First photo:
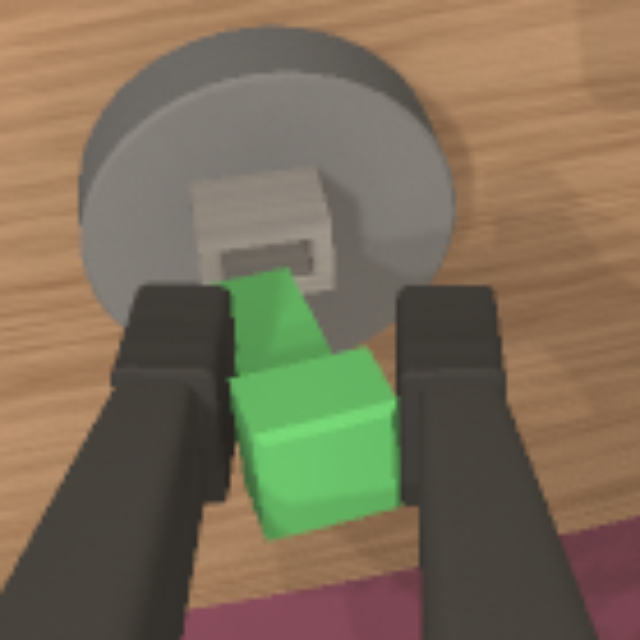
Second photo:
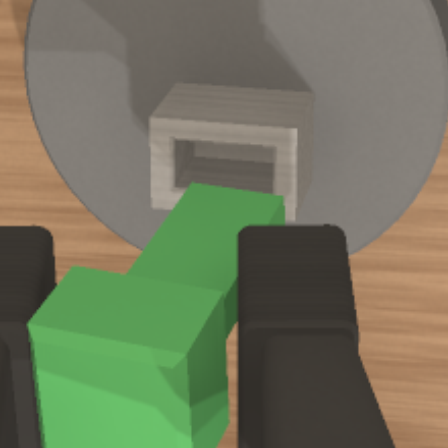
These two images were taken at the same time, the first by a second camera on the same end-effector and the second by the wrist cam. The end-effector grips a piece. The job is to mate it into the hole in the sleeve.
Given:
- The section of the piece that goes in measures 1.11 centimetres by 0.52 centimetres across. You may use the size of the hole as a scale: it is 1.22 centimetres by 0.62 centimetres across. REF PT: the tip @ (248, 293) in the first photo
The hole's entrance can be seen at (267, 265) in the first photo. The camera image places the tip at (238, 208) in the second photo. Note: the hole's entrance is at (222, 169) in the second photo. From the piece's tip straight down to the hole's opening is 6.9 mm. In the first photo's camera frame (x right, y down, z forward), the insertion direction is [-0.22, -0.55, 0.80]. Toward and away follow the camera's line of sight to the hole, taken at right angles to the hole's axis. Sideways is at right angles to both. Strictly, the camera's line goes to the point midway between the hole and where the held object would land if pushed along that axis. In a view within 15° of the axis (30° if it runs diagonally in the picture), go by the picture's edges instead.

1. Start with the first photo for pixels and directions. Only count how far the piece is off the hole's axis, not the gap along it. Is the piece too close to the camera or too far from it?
Too close

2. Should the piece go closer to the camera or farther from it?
Farther

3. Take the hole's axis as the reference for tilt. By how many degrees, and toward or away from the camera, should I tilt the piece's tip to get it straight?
7 degrees, toward the camera.

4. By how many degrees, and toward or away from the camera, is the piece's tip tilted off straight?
7 degrees, away from the camera.

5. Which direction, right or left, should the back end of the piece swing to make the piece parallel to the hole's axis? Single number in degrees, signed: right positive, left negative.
-8

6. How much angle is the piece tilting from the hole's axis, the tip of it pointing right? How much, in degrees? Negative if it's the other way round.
-8

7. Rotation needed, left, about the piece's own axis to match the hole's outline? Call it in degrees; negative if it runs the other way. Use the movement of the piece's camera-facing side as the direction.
0

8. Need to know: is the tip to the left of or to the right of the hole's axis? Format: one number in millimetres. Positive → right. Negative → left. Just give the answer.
-3.2

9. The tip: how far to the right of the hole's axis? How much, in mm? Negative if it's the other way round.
-3.2
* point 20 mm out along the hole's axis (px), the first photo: (291, 369)
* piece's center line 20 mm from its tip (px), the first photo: (289, 385)
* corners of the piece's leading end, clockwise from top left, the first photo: (203, 285), (288, 267), (291, 300), (208, 318)
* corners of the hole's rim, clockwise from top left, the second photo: (172, 140), (273, 149), (272, 197), (173, 188)
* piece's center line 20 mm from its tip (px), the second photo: (174, 308)
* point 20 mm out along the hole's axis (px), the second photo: (180, 241)
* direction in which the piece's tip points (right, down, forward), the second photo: [0.33, -0.41, 0.85]
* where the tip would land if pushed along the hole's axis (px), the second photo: (250, 184)
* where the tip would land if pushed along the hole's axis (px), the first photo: (241, 259)
